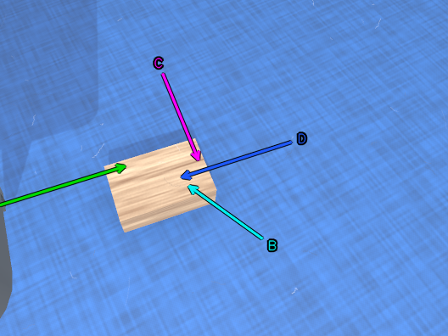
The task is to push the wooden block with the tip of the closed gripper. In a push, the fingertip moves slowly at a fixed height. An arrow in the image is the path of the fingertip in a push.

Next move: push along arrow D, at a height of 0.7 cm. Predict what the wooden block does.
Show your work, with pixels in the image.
The push goes from (290, 142) to (182, 177).
In the image, it goes mostly left.
The center of mass is at (160, 184).
The push's line passes through the center of mass.
Pushing left, through the center of mass, slides it with almost no turn.
Answer: It slides along with almost no turn.
